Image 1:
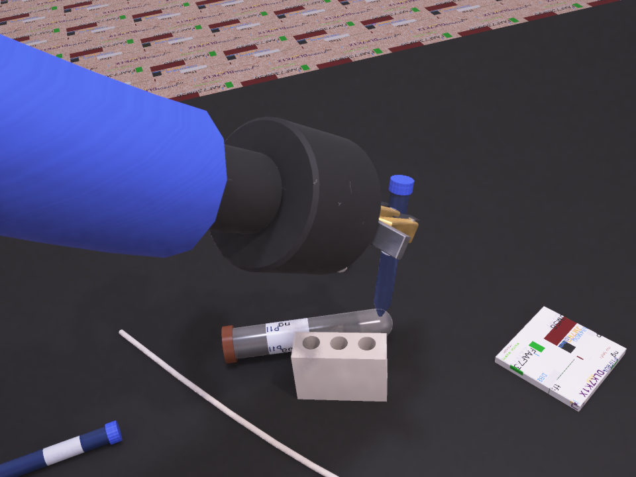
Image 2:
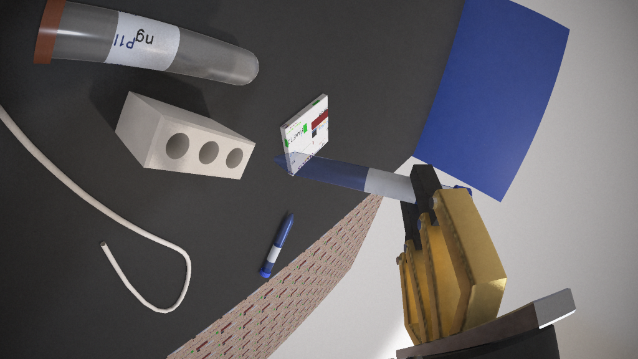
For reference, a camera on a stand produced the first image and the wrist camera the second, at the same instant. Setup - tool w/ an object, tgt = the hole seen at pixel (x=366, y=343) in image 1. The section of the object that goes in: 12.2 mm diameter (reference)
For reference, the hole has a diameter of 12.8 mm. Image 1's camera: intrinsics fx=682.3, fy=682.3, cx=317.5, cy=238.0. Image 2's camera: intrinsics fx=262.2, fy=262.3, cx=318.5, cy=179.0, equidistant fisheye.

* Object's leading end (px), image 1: [380, 315]
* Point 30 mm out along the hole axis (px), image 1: [365, 314]
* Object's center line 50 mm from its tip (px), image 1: [390, 252]
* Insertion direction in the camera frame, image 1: [0.08, 0.76, 0.64]
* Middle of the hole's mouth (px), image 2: [234, 158]
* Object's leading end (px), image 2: [275, 158]
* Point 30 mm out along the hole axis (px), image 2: [272, 182]
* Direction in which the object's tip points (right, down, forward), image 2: [-0.94, -0.22, 0.26]
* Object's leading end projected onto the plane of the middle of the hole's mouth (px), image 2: [251, 145]
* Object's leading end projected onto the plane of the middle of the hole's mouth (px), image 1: [380, 333]
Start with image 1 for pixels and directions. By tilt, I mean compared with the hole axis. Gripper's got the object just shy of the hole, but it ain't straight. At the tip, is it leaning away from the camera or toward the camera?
Toward
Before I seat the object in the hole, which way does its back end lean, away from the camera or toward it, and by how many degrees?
Away from the camera, by 14 degrees.
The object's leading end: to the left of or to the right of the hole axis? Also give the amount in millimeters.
Right, 10 mm
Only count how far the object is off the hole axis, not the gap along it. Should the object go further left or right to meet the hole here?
left
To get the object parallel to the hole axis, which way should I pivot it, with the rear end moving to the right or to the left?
Left
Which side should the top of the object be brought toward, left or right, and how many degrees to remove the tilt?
Left, 10°
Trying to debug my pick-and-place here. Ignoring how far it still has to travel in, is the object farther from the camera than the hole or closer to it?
Farther
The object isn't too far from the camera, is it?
Yes, it is.
